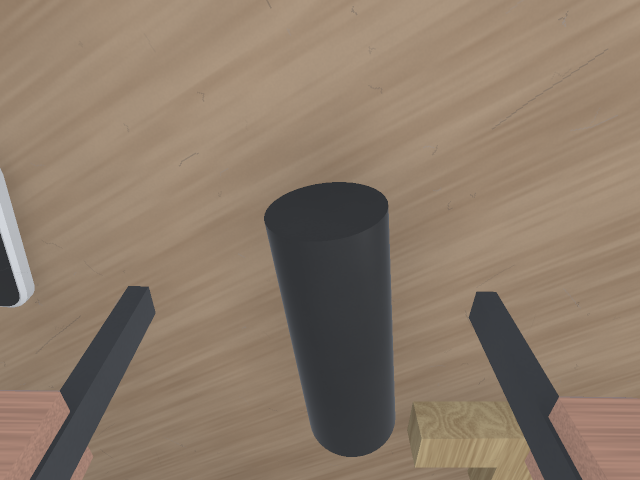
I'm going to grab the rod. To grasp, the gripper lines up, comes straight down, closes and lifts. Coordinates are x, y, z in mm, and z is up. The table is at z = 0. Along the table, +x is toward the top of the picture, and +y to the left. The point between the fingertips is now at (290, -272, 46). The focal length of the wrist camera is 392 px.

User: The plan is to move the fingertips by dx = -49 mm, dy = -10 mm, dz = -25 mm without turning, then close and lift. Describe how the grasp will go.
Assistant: It's held firmly, and lifts cleanly.
